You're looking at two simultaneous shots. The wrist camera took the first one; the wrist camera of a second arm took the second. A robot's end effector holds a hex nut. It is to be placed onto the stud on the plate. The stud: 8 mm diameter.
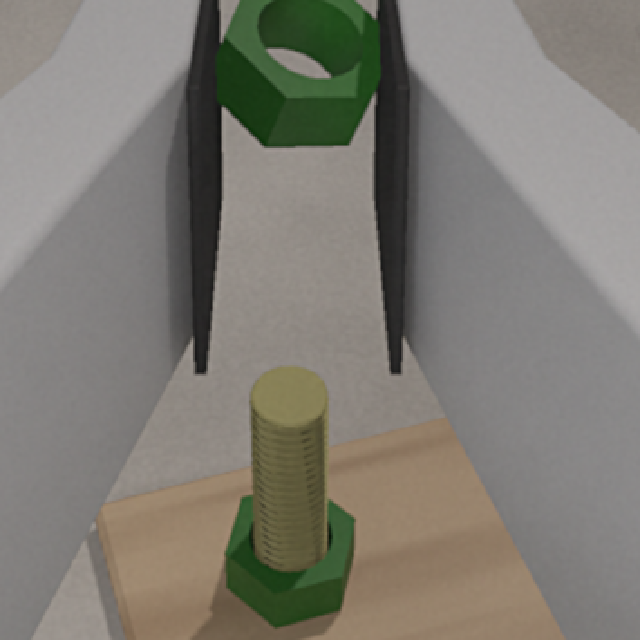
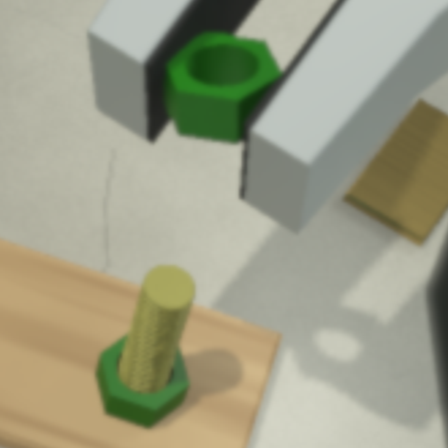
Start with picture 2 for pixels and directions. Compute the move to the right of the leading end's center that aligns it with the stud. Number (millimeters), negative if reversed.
0.0
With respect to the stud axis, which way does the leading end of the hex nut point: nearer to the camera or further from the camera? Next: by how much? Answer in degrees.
13 deg nearer
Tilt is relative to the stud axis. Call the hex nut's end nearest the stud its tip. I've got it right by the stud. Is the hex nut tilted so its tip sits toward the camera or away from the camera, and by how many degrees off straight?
Tip toward the camera, 13°
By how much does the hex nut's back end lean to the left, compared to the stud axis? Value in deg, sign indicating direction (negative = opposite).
13
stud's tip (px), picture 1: (289, 394)
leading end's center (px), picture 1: (287, 89)
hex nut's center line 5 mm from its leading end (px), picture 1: (304, 50)
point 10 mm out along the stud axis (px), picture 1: (289, 326)
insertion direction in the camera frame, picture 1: [0.00, 0.76, 0.64]
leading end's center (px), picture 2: (221, 111)
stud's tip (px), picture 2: (169, 285)
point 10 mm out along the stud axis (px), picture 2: (181, 246)
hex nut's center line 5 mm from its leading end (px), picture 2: (222, 77)
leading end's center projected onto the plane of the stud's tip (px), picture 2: (169, 285)
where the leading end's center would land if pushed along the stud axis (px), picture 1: (289, 394)
